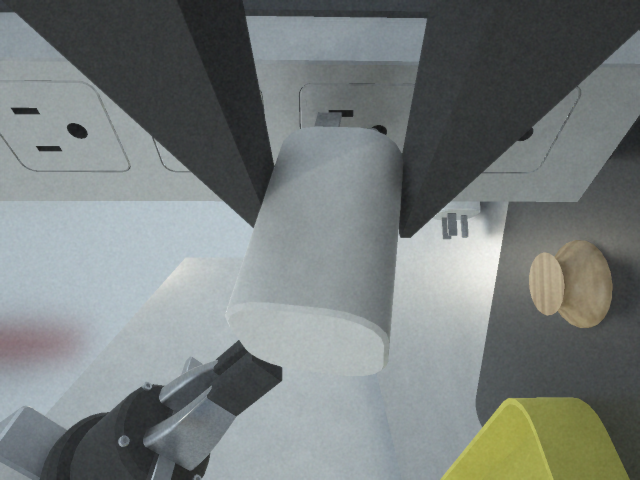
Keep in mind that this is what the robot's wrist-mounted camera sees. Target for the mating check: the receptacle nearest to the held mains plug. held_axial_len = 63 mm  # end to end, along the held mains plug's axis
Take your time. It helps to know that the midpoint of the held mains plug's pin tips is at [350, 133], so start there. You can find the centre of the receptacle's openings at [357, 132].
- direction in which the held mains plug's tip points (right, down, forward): [0.16, -0.81, 0.57]
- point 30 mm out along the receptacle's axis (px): [365, 208]
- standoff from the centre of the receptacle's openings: 3.5 mm
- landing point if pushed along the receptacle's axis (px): [349, 125]

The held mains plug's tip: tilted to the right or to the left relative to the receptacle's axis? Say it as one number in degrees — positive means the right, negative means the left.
11

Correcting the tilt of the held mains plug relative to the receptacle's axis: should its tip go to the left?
yes

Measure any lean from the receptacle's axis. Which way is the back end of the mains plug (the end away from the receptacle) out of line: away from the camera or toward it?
Away from the camera

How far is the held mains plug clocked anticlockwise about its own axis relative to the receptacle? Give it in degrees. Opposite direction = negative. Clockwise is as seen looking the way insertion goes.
7

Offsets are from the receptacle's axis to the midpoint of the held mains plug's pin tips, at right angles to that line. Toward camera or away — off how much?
2.8 mm toward the camera.

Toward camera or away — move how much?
2.8 mm away from the camera.
